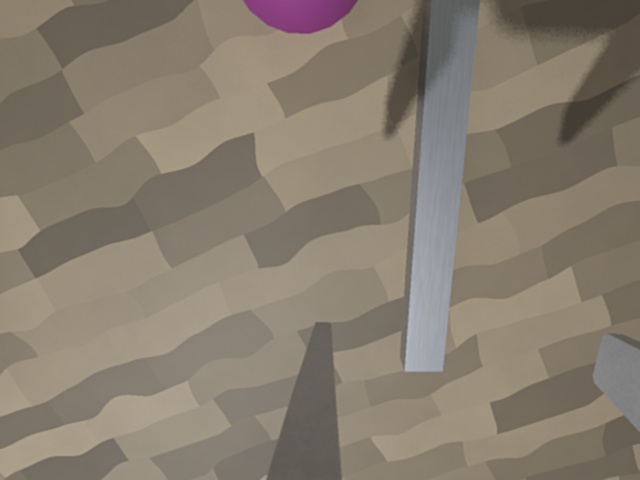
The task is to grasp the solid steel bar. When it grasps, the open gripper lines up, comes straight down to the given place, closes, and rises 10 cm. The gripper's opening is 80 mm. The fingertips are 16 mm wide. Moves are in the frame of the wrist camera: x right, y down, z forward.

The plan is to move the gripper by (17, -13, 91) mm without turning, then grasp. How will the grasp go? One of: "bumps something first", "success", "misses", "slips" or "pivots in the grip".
success

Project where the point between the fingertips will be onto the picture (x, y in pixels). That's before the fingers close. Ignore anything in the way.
(430, 276)
